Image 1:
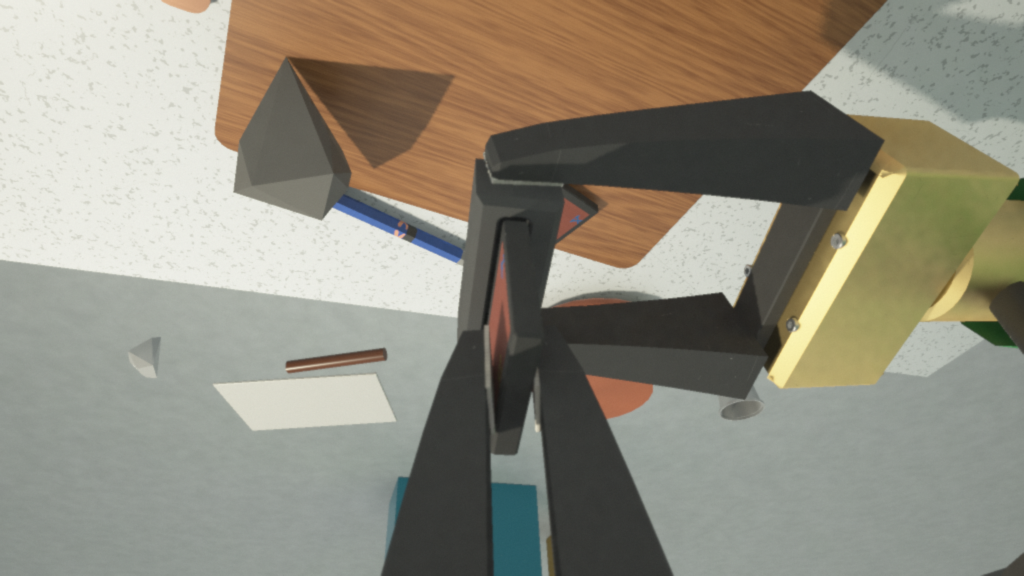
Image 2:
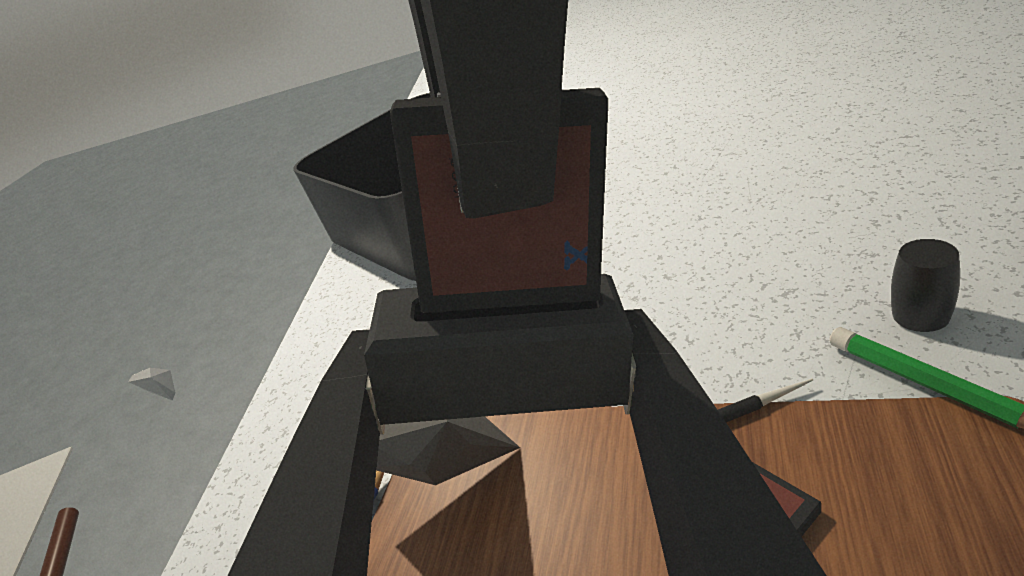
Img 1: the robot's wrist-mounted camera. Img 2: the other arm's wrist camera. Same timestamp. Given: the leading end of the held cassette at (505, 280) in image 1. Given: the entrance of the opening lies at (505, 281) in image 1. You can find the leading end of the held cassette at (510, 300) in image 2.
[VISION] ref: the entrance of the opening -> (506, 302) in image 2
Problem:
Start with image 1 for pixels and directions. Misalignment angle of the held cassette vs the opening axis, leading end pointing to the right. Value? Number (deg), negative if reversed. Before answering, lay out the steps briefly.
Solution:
Leading end at (505, 280)
30 mm back along its center line: (511, 355)
If it were straight, that would be at (511, 355)
The difference has a component of 0.9 px to the right
At about 4.18 px/mm, that's 0.9 / 4.18 = 0.2 mm
Its tail end leans asin(0.2 / 30) = 0° that way
Answer: 0
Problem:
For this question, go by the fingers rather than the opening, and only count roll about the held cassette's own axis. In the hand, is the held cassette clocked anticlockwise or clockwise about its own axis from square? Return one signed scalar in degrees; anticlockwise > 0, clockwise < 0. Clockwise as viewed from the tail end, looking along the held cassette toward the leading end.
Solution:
-11
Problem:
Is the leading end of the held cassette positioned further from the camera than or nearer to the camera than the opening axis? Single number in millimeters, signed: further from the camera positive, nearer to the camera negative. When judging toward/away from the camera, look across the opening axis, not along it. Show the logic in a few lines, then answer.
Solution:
Image 1: leading end at (505, 280), opening at (505, 281)
Image 2: leading end at (510, 300), opening at (506, 302)
Let g be the gap along the axis, d the offset away from image 1's camera, and s the offset to the right in image 1
s ≈ 0.2 mm
In image 1 it looks -0.4 mm out along the axis: 0.6 g + 0.8 d = -0.4
In image 2 it looks 0.3 mm out along the axis: 0.82 g - 0.12 d - 0.55 s = 0.3
Solving: g = 0.4 mm, d = -0.8 mm
Answer: -0.8
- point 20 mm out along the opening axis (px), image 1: (508, 329)
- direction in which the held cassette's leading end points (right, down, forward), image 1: [-0.06, -0.61, 0.79]
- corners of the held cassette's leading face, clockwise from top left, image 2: (425, 300), (593, 288), (596, 301), (424, 313)
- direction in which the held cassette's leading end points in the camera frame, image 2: [0.04, 0.83, 0.56]
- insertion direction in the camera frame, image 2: [0.04, 0.83, 0.55]
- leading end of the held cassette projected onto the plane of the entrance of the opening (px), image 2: (510, 302)
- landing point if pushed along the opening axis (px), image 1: (505, 279)
